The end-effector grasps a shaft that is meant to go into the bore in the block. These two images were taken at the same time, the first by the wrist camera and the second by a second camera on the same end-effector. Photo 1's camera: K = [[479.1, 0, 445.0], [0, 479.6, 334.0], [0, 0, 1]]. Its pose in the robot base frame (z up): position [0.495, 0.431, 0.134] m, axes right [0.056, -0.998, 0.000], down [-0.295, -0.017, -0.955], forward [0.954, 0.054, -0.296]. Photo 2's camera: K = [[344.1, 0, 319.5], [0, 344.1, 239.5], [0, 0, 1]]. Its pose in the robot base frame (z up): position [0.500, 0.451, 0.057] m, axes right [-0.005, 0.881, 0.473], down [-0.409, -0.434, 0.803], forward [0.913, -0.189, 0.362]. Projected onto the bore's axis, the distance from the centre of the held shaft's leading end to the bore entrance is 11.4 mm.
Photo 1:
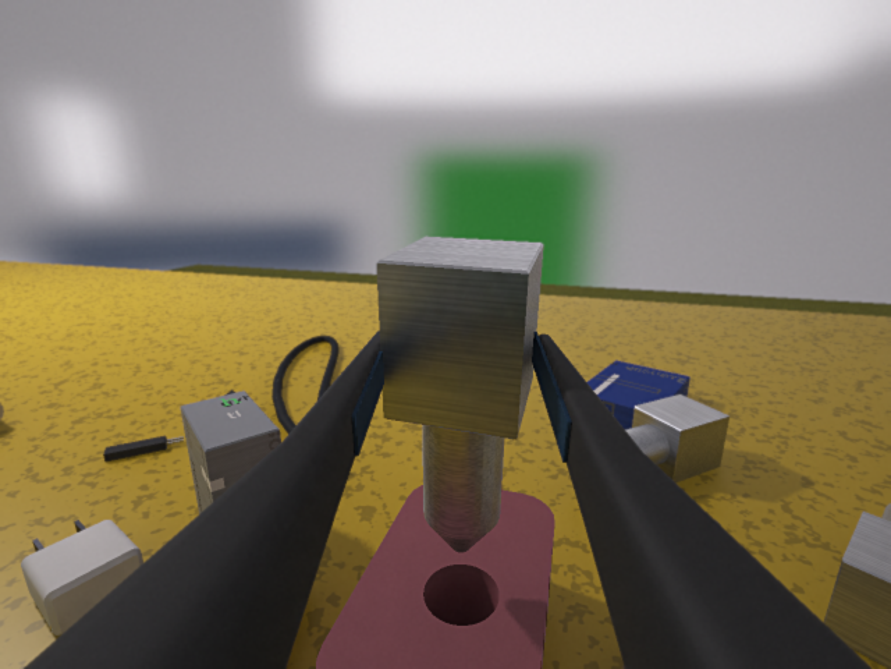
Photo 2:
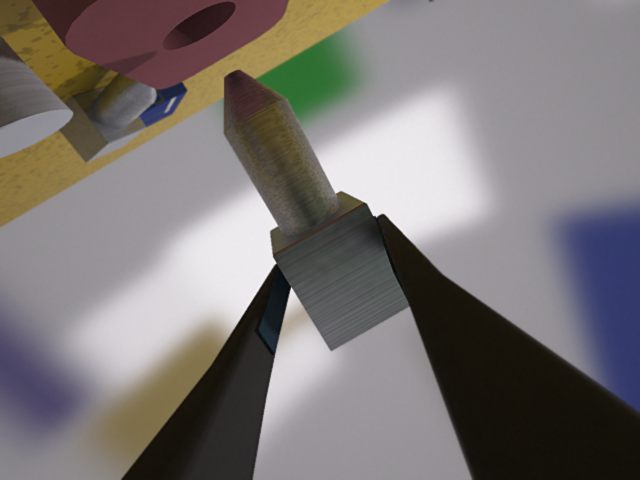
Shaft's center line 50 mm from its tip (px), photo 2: (321, 236)
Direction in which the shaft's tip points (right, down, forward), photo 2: [-0.46, -0.83, -0.30]
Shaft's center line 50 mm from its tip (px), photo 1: (464, 373)
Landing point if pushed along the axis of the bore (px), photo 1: (460, 580)
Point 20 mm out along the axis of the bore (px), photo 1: (462, 528)
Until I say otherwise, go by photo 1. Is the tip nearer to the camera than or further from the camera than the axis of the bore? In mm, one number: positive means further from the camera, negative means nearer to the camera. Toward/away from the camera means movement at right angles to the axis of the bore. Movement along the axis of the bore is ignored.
4
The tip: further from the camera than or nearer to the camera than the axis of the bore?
Further
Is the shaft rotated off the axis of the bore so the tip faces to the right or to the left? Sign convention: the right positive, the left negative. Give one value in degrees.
-1
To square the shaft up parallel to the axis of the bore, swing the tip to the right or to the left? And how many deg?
Right, 1°
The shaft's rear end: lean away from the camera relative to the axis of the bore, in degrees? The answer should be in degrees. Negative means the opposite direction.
-4
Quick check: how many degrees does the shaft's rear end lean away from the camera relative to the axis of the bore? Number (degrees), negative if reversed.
-4
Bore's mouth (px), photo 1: (461, 592)
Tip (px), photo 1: (460, 545)
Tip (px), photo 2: (232, 74)
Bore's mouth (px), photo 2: (199, 27)
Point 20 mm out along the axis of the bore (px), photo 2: (246, 106)
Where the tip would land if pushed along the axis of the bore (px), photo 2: (205, 28)
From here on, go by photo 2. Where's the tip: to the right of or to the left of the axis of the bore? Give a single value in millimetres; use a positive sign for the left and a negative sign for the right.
-1
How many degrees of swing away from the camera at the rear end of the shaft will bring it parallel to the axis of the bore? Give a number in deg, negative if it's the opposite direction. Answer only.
4
